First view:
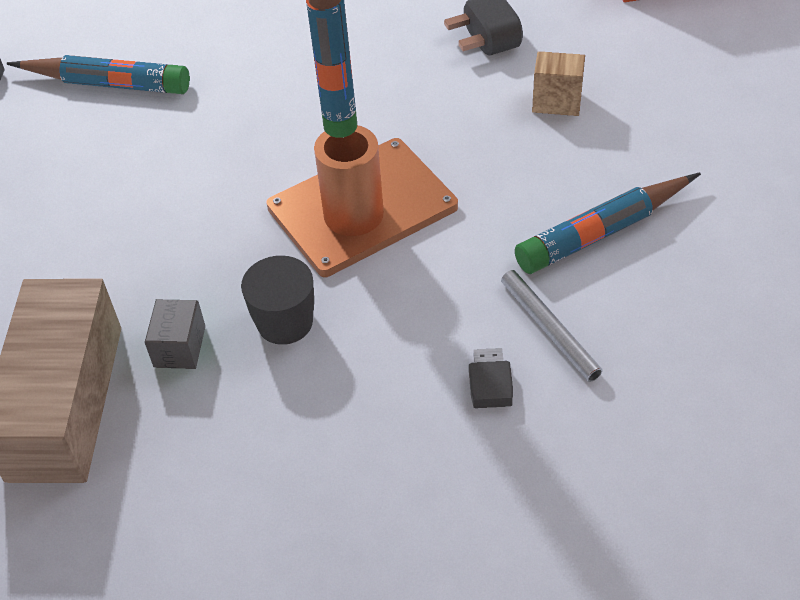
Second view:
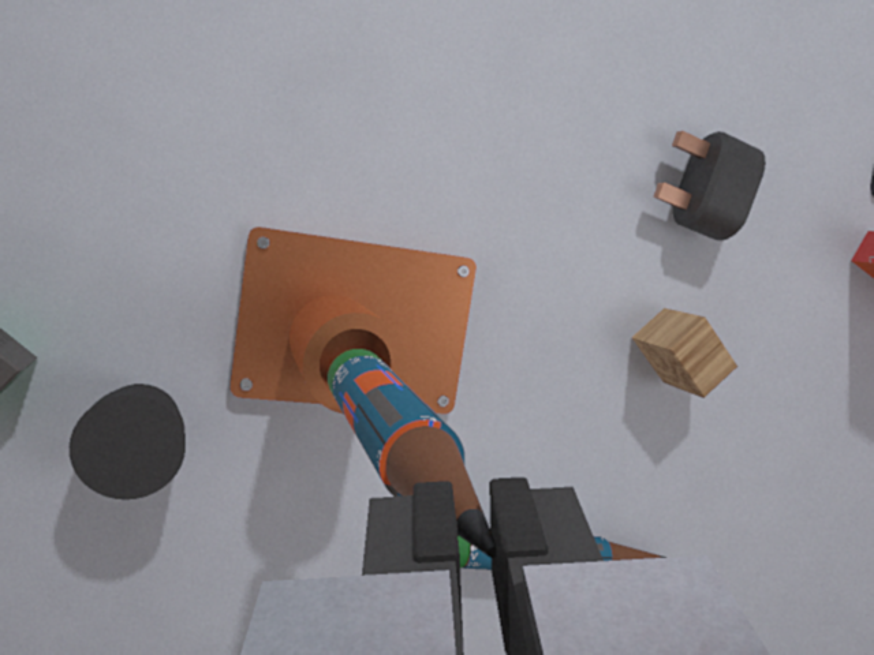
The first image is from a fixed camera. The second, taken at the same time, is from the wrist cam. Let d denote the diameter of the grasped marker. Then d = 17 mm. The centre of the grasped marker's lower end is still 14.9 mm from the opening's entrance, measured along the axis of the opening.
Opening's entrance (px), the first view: [346, 146]
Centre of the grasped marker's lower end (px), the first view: [340, 127]
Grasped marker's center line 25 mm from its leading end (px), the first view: [335, 88]
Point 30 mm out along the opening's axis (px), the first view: [340, 101]
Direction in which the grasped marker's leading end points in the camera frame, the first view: [0.05, 0.63, 0.78]
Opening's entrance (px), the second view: [355, 364]
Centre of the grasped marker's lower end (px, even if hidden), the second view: [356, 377]
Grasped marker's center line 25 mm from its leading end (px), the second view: [372, 397]
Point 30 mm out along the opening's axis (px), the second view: [374, 386]
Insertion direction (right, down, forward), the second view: [-0.28, -0.15, 0.95]
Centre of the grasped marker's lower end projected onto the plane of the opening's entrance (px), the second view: [348, 366]
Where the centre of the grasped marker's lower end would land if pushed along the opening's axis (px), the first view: [343, 149]
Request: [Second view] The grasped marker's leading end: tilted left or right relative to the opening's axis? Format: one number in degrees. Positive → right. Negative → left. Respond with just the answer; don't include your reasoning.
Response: 0
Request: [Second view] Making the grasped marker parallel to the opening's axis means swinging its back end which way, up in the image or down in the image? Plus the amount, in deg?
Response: 0 degrees
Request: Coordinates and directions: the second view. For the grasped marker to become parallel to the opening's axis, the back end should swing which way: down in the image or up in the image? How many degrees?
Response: 0 degrees
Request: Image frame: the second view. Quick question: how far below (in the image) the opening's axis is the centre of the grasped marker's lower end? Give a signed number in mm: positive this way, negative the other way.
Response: +0.6
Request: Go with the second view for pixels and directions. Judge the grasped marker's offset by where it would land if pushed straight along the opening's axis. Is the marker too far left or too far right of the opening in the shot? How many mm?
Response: Left, 2.4 mm
